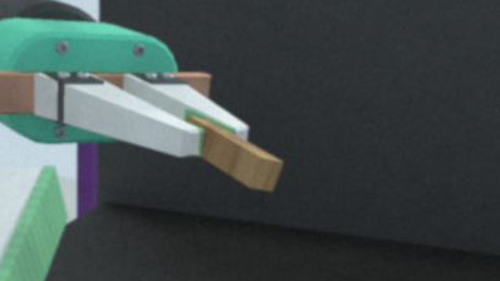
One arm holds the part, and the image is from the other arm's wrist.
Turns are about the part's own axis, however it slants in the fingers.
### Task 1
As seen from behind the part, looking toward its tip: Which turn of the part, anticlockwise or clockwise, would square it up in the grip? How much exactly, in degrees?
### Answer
Clockwise, 13°

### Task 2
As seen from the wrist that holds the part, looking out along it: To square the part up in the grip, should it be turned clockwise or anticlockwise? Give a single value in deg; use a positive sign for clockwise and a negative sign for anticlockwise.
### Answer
+13

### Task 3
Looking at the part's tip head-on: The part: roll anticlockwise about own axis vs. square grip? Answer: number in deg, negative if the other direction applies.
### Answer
-13
